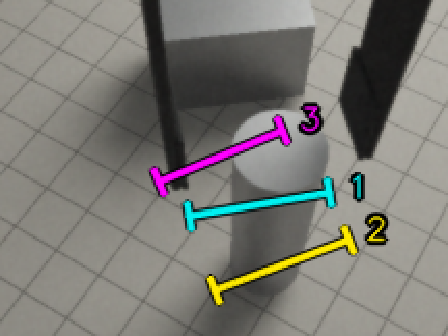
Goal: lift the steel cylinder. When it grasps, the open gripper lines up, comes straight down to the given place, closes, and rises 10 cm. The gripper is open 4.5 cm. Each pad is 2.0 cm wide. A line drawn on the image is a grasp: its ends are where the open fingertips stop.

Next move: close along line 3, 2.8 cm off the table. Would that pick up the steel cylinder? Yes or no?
No
